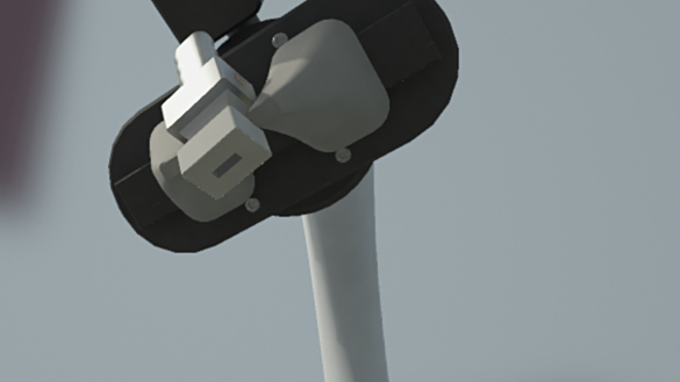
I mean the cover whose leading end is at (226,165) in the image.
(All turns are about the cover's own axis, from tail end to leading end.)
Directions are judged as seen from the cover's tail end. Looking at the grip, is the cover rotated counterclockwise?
No

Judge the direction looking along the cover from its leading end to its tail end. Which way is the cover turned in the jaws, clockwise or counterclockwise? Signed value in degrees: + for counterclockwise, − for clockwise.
9.1

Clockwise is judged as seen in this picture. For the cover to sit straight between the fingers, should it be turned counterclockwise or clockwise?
Clockwise

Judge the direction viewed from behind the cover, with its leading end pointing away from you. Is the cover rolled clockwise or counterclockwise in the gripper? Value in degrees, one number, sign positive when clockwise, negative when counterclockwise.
9.1
